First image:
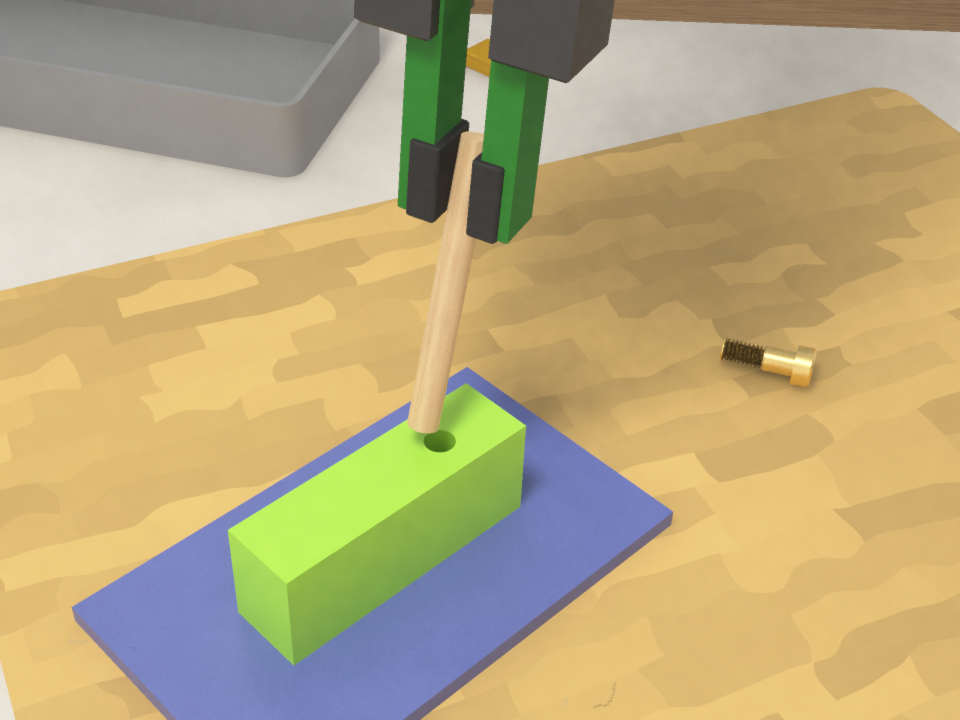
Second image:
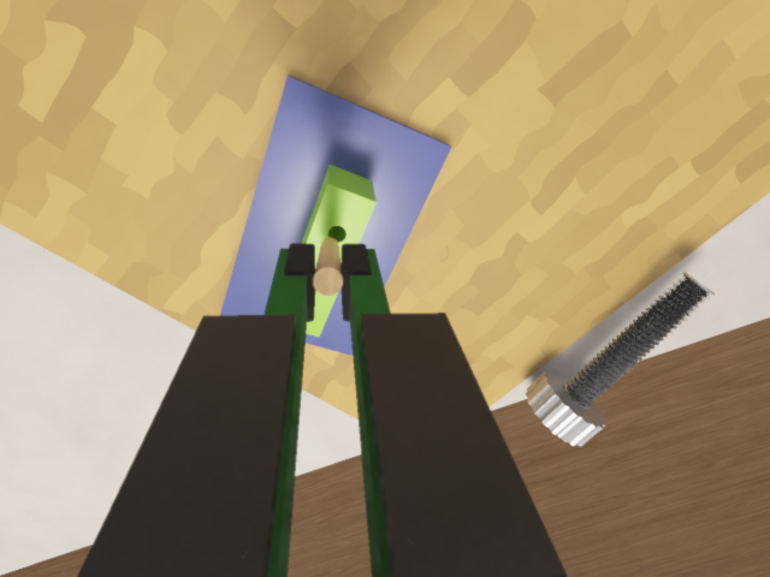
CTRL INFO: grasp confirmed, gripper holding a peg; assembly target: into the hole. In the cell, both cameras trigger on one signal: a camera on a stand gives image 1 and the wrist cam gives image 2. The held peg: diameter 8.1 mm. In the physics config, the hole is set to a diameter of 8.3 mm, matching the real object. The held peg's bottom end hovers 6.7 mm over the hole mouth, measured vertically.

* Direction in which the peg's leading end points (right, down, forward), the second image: [-0.12, -0.22, 0.97]
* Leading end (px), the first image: (423, 425)
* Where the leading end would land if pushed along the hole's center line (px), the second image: (330, 240)
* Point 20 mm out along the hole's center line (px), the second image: (336, 254)
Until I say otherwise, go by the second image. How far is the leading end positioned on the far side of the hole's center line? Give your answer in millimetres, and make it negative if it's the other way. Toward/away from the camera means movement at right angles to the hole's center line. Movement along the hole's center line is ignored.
3.2
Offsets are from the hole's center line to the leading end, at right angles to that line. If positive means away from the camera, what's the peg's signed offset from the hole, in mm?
+3.2 mm
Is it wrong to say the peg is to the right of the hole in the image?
Yes
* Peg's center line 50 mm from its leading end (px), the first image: (458, 241)
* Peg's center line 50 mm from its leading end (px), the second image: (328, 265)
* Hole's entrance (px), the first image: (439, 441)
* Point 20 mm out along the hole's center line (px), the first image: (440, 382)
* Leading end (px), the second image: (329, 246)
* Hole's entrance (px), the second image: (337, 234)
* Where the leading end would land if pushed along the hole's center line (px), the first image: (422, 444)
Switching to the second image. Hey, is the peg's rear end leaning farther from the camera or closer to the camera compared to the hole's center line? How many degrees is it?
Closer, 18 deg
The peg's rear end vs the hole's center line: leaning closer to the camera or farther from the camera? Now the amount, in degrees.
Closer, 18 deg
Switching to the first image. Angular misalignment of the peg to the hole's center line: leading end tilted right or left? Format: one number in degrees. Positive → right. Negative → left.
-9
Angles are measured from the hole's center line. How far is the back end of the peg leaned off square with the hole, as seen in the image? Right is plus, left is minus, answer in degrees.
9°
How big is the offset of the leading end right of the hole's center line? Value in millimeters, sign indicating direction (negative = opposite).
-4.3
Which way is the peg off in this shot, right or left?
It's off to the left.
